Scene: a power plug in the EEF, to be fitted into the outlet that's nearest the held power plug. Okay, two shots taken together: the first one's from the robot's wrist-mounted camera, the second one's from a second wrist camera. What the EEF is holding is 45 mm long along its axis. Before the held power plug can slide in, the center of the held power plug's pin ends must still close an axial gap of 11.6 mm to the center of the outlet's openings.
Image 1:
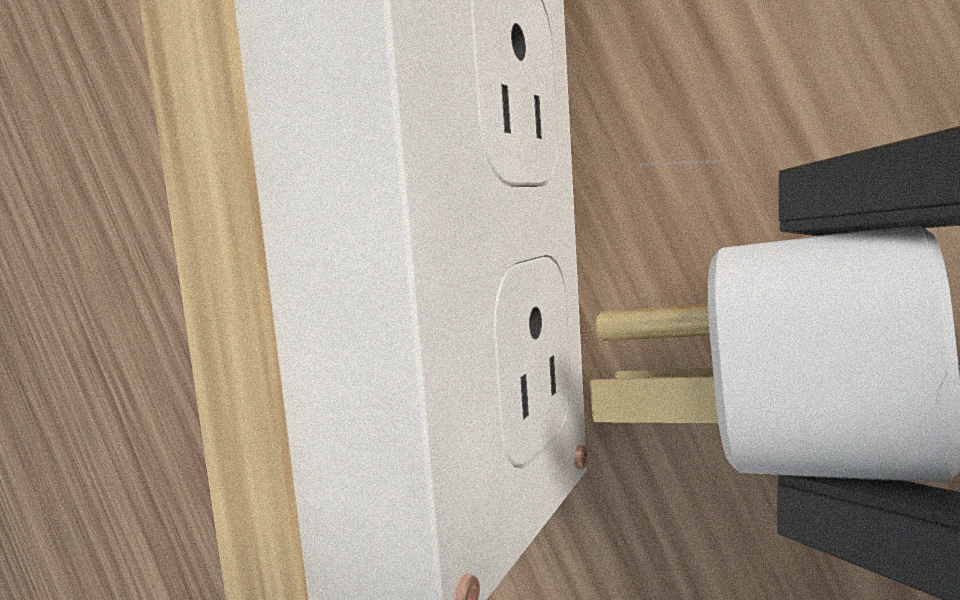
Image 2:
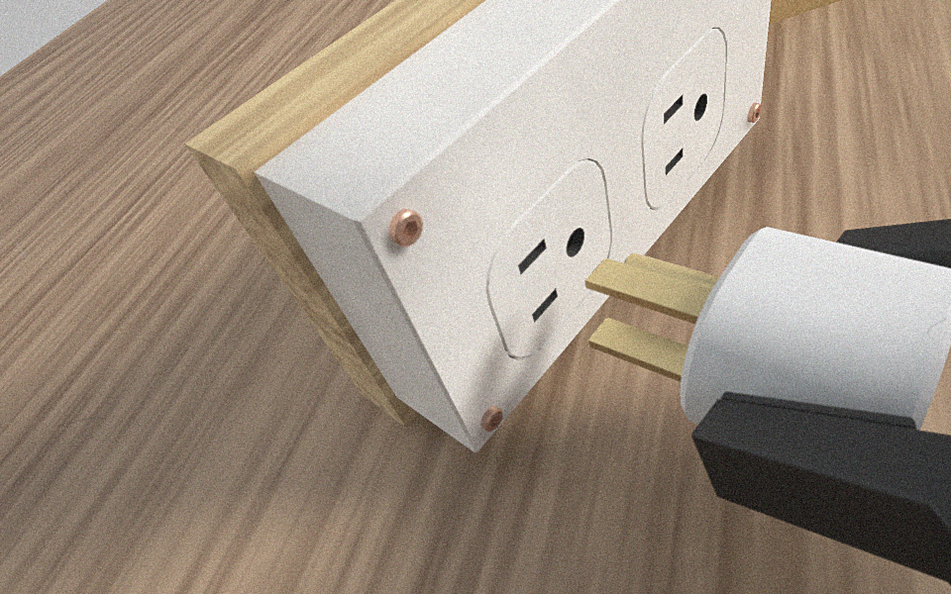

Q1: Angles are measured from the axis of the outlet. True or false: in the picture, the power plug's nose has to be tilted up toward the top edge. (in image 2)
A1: True
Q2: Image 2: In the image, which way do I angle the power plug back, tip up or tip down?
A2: Tip up
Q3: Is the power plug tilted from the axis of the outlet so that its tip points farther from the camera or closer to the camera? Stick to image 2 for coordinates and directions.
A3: Closer
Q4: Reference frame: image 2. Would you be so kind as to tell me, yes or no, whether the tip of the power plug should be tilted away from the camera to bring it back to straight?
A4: Yes
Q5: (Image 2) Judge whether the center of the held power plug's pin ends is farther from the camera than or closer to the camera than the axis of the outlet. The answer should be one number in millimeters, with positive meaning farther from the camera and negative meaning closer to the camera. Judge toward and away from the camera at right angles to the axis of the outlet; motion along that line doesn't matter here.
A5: -0.8
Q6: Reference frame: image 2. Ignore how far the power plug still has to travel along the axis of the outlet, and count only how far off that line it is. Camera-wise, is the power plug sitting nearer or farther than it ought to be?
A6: nearer
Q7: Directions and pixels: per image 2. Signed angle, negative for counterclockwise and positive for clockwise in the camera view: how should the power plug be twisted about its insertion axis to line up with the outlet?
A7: -9°
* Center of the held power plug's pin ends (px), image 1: (602, 362)
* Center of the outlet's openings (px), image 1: (537, 356)
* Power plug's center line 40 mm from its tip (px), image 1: (896, 351)
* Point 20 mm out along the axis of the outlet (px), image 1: (655, 362)
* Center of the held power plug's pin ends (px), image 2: (610, 284)
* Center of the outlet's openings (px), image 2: (556, 263)
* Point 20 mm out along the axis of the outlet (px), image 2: (656, 305)
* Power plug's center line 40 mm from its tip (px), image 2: (884, 372)
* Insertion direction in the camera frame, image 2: [-0.73, -0.37, 0.58]
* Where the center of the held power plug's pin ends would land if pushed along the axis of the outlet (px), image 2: (554, 261)
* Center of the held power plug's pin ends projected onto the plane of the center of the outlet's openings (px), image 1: (536, 359)
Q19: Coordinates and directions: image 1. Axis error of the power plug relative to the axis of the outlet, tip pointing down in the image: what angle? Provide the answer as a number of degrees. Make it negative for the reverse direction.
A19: 5
